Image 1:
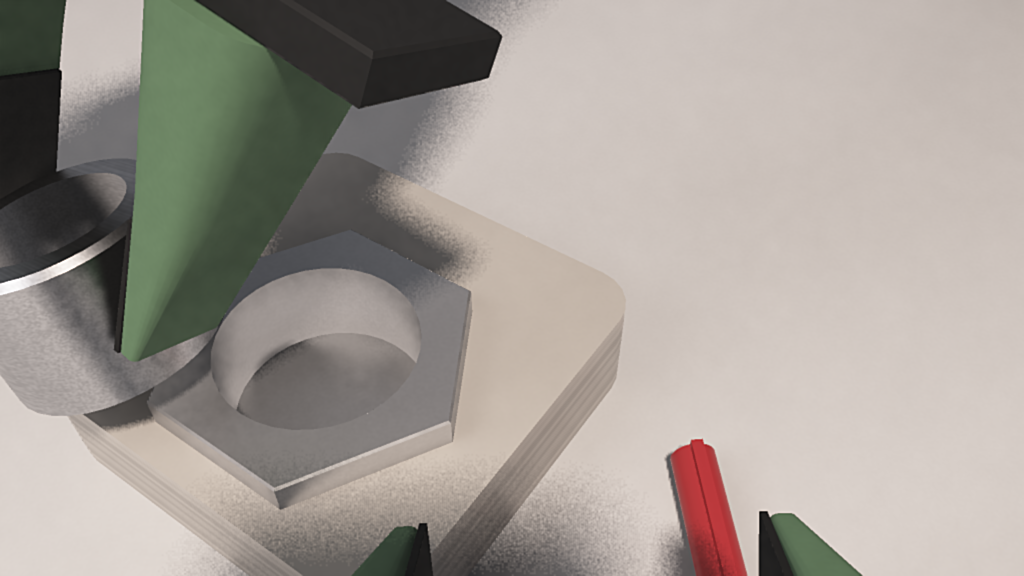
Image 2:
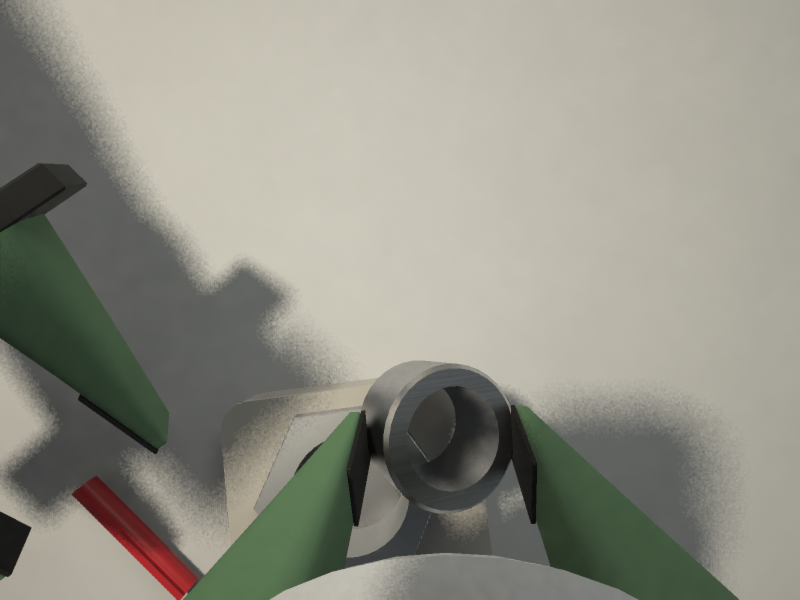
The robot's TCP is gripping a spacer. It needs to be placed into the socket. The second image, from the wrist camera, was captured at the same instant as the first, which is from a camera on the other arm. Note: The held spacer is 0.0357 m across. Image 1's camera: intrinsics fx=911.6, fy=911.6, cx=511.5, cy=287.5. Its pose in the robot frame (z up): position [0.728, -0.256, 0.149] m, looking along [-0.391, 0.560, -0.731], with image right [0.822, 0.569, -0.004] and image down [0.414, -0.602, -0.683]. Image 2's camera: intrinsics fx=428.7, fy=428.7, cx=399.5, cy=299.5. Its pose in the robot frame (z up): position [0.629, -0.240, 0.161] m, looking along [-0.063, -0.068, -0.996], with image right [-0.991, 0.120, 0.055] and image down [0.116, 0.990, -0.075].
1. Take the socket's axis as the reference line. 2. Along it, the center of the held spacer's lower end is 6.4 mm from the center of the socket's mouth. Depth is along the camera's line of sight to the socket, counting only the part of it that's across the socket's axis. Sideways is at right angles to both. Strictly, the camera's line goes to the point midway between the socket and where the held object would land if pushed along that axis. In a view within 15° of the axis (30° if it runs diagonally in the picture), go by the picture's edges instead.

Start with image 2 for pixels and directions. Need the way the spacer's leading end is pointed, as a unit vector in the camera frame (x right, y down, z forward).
[-0.33, 0.10, 0.94]
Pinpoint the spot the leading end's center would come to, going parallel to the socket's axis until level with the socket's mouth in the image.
(416, 417)
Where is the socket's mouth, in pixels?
(349, 495)
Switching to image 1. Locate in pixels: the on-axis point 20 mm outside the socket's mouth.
(296, 261)
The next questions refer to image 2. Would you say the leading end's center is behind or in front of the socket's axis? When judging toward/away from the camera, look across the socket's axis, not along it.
in front
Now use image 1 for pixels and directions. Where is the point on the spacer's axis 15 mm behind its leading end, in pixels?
(77, 265)
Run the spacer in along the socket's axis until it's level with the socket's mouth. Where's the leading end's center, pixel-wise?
(135, 361)
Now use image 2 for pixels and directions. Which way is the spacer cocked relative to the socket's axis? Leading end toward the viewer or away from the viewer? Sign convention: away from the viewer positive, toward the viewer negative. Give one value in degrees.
1
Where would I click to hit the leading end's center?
(417, 421)
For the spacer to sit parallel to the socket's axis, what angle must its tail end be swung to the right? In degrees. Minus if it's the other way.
-16
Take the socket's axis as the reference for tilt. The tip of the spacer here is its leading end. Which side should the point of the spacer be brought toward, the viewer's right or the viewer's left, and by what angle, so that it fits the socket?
The viewer's right, 16°
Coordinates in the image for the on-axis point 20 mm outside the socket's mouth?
(345, 525)
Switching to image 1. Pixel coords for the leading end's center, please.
(123, 337)
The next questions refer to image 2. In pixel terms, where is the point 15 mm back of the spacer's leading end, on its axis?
(439, 430)
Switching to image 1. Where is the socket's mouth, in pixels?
(317, 342)
